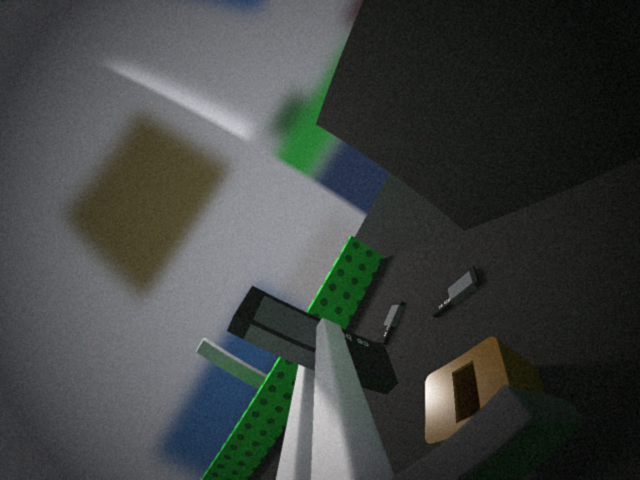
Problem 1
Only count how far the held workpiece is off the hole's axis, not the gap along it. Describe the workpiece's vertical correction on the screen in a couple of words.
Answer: Move it up
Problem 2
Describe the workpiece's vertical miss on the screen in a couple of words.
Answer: Too far down
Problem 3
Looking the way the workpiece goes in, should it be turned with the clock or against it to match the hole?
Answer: With it
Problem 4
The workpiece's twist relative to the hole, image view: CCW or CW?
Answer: CCW
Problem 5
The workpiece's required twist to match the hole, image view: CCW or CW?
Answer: CW
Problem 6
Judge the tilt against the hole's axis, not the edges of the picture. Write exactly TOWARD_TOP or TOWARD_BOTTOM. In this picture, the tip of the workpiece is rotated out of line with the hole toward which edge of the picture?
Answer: TOWARD_TOP
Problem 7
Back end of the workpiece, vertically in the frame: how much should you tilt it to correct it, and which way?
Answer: 5°, up
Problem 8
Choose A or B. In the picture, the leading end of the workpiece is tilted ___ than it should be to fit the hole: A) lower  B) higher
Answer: B
